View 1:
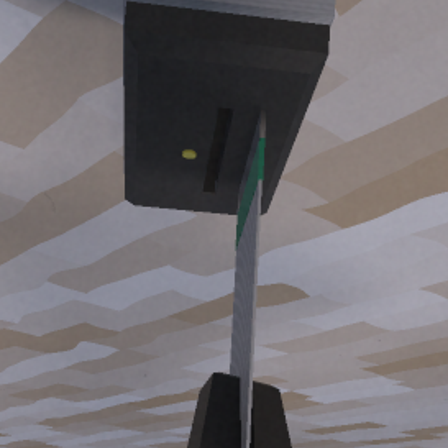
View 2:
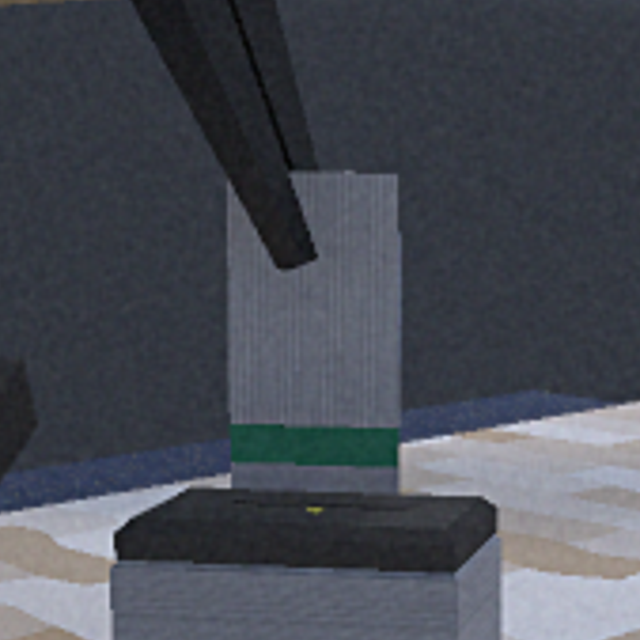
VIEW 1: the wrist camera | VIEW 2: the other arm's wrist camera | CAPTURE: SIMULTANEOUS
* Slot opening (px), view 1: (216, 155)
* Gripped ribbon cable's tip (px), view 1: (251, 155)
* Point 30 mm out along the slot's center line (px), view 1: (204, 349)
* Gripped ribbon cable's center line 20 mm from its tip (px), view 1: (244, 284)
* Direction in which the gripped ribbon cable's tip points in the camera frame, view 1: [0.05, -0.97, 0.25]
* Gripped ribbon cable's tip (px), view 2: (315, 491)
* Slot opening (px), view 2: (325, 505)
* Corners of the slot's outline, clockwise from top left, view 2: (233, 503), (238, 500), (417, 506), (413, 509)
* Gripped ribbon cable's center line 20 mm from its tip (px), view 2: (313, 359)
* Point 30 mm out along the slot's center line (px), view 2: (323, 303)
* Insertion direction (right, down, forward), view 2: [-0.01, 1.00, 0.08]
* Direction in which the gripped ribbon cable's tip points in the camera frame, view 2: [-0.01, 1.00, 0.08]
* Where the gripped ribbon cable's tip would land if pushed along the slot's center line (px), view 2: (315, 497)
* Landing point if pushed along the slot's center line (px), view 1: (251, 149)
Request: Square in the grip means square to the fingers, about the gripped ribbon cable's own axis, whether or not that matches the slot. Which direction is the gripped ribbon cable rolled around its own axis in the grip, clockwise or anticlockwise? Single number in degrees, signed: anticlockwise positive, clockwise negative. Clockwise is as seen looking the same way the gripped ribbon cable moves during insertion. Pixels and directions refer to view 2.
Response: 15.9
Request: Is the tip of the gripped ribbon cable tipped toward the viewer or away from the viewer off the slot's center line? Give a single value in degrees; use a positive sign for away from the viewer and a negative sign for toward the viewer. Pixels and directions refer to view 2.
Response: 0.0
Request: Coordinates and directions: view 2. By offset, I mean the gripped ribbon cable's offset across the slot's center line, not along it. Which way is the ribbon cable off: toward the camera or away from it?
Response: Away from the camera, 5.6 mm.
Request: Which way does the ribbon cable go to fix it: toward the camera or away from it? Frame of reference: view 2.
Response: Toward the camera, 5.6 mm.
